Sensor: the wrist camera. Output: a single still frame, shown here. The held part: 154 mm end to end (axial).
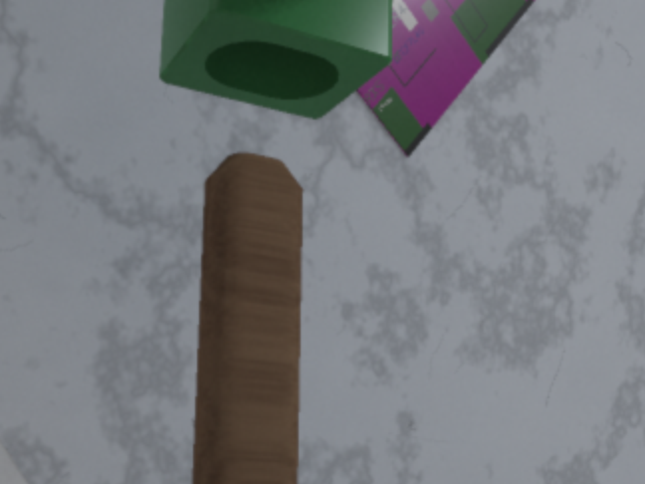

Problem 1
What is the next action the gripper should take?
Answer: It's lined up and straight, so guide it straight in.
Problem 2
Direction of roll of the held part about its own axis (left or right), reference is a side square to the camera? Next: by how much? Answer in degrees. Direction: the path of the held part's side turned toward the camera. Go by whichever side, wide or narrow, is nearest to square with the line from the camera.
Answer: Right, 24°
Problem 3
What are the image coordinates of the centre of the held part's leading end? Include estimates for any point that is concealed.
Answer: [255, 162]
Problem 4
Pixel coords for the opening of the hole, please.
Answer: [272, 72]
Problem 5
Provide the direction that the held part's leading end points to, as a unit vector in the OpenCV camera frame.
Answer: [0.03, -0.98, 0.20]
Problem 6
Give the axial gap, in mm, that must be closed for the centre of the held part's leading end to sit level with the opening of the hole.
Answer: 15.5 mm
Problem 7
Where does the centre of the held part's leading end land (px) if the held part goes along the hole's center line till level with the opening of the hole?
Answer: [258, 68]
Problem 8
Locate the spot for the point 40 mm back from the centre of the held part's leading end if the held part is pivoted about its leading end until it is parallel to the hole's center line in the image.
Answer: [244, 425]
